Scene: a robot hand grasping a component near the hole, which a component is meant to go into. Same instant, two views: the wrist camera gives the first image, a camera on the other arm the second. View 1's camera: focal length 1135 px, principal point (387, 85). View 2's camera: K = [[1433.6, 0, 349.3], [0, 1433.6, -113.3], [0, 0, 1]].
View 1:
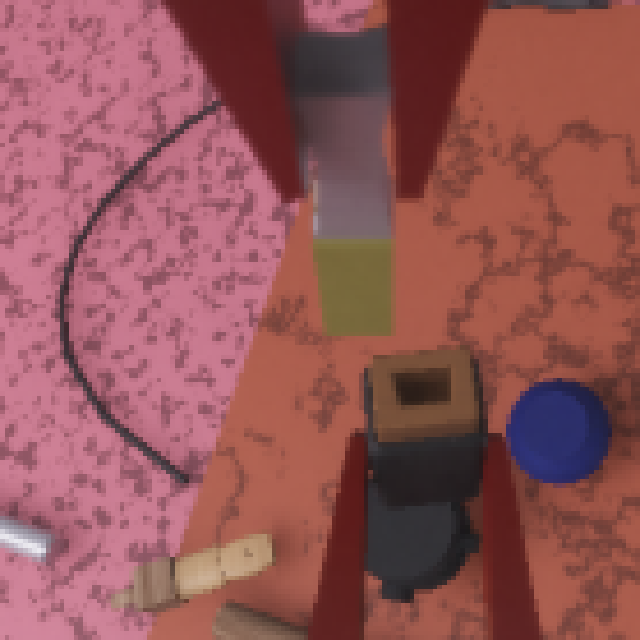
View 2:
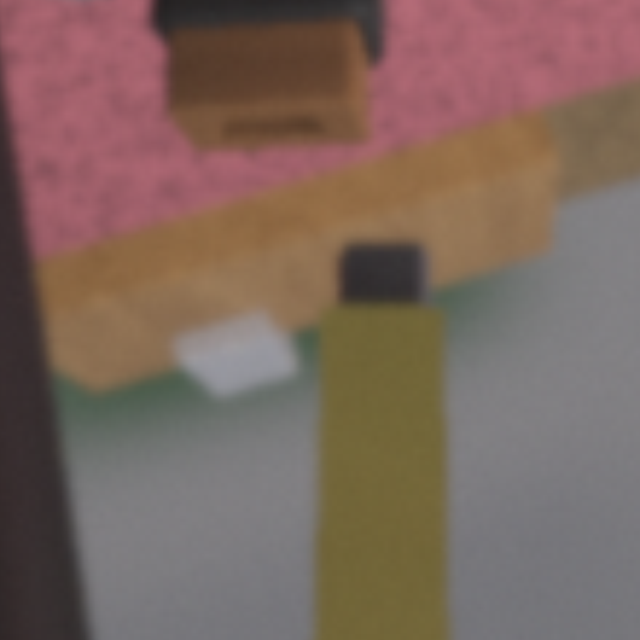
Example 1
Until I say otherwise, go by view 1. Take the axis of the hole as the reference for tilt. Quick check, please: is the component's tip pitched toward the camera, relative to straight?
No

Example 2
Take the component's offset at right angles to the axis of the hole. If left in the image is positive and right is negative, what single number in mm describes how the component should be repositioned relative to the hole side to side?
-8.0 mm

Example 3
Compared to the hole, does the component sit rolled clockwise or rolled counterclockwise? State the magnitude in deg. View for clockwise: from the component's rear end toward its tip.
Clockwise, 6°

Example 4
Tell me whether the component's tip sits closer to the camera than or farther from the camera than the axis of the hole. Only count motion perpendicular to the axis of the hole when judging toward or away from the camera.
Farther

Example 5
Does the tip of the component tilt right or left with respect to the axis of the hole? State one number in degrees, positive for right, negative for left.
-1
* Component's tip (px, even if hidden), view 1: (361, 320)
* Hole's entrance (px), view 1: (424, 385)
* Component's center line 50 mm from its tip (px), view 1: (349, 143)
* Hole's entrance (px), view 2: (270, 130)
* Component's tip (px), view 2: (384, 247)
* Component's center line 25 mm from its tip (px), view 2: (382, 599)
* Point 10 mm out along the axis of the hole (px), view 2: (268, 260)
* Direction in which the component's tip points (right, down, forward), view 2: [0.02, -0.88, 0.48]
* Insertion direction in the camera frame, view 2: [-0.01, -0.89, 0.46]
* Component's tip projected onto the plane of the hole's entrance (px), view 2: (382, 153)
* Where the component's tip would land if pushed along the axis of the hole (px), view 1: (364, 340)
